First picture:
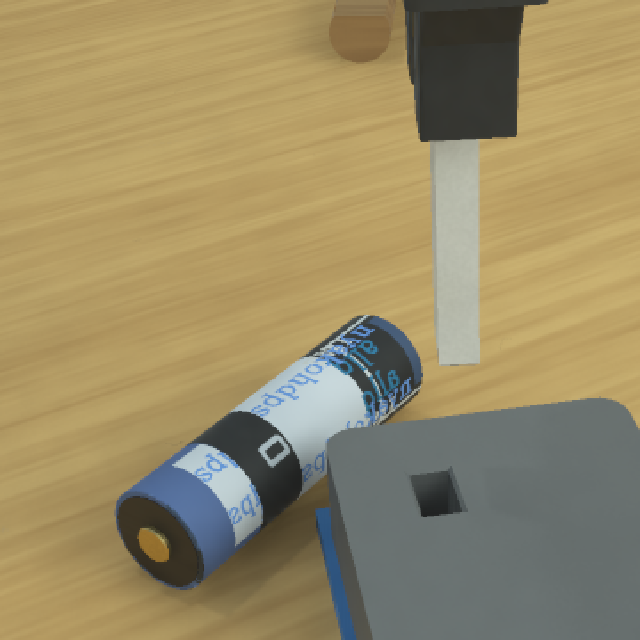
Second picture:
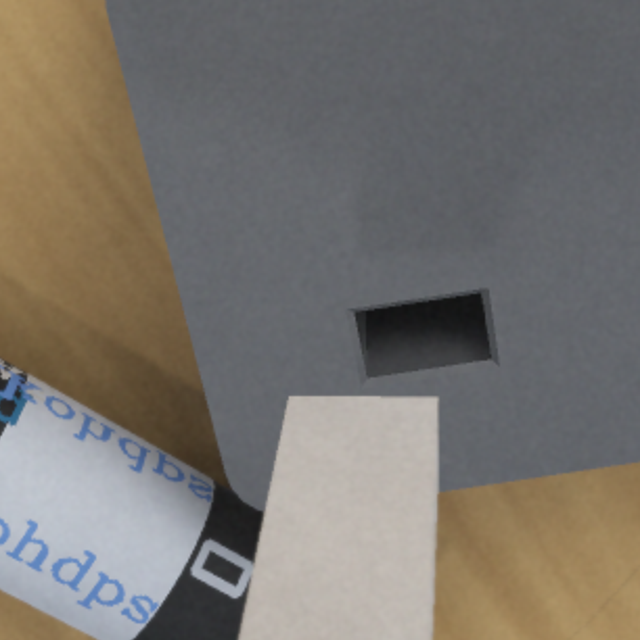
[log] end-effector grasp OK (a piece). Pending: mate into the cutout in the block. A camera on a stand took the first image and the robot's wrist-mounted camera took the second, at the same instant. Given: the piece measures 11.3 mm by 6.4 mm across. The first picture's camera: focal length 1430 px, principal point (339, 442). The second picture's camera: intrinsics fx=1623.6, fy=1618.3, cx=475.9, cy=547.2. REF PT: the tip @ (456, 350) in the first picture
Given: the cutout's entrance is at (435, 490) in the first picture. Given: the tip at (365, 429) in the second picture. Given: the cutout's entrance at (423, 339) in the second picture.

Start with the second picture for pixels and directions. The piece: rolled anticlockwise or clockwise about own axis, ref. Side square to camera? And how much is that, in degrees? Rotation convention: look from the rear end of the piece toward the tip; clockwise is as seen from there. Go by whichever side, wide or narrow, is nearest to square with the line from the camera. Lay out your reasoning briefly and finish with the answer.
Across its tip, its midline runs from (299, 429) to (430, 429)
Square to the camera, that would run from (299, 421) to (430, 437)
So it's rolled about 8° anticlockwise
So: Anticlockwise, 8°

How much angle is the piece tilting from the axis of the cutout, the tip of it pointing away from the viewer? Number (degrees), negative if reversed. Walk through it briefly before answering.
If it were straight, the piece would be seen about 28° from end-on
It's seen about 29° from end-on
Its rear end leans 29 - 28 = 1° away from the viewer, so its tip points toward the viewer
So: -1

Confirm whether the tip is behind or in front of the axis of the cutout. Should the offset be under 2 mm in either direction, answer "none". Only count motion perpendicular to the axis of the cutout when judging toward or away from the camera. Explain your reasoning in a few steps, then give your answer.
The second picture: tip at (365, 429), cutout at (423, 339)
The first picture: tip at (456, 350), cutout at (435, 490)
Let g be the gap along the axis, d the offset away from the second picture's camera, and s the offset to the right in the second picture
s ≈ -5.3 mm
In the second picture it looks 6.6 mm out along the axis: 0.43 g + 0.9 d + 0.04 s = 6.6
In the first picture it looks 22.6 mm out along the axis: 0.79 g - 0.05 d - 0.62 s = 22.6
Solving: g = 24.2 mm, d = -4.0 mm
So: In front

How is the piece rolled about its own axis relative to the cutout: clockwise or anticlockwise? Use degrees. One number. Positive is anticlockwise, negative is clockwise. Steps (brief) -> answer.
Across its tip, its midline runs from (299, 429) to (430, 429)
Matched to the cutout, that would run from (300, 437) to (430, 421)
So it's rolled about 8° clockwise
So: -8
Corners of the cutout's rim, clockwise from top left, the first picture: (409, 472), (447, 467), (463, 509), (422, 514)
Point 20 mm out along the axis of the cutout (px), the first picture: (434, 392)
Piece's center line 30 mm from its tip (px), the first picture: (454, 175)
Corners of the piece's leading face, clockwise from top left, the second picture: (297, 399), (430, 399), (431, 459), (301, 458)
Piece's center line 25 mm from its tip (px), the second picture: (343, 617)
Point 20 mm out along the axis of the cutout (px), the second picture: (433, 444)
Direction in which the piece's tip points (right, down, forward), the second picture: [0.00, -0.55, 0.84]
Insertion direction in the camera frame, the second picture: [-0.06, -0.54, 0.84]
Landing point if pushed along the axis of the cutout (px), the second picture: (363, 301)
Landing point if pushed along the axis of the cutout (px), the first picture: (456, 470)
